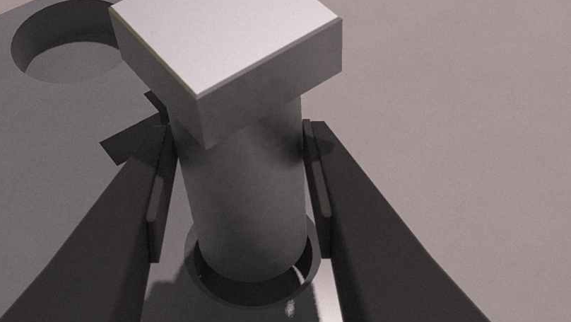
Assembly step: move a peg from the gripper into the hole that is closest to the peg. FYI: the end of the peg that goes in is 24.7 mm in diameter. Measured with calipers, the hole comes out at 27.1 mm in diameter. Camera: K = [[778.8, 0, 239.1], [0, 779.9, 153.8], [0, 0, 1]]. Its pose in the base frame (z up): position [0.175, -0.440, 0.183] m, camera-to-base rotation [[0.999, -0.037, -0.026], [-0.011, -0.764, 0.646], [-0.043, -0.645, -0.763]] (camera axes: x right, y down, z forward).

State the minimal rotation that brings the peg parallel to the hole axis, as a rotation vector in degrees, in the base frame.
[0, 3, 0]
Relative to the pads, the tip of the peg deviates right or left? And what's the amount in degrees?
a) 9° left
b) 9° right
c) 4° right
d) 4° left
c
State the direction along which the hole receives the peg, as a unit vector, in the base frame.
[0.00, 0.00, -1.00]
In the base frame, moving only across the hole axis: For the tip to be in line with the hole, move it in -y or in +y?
-y
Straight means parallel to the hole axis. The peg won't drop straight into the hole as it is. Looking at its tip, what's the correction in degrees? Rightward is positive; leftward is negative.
-3°
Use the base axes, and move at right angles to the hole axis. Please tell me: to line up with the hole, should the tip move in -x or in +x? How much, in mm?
0.0 mm
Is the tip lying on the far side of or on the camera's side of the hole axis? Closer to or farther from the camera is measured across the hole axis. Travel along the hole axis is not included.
far side
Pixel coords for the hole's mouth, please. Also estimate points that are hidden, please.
[252, 248]
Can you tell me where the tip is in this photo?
[252, 234]
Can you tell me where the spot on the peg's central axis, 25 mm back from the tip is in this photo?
[242, 165]
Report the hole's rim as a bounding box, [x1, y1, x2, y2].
[193, 200, 312, 301]
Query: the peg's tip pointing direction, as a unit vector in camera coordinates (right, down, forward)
[0.09, 0.64, 0.76]
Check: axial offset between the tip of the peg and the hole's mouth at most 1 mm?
yes
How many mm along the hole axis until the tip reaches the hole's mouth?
0.7 mm
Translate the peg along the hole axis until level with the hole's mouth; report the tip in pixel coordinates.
[252, 236]
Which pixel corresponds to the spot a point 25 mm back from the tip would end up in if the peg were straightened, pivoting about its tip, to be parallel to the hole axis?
[248, 164]
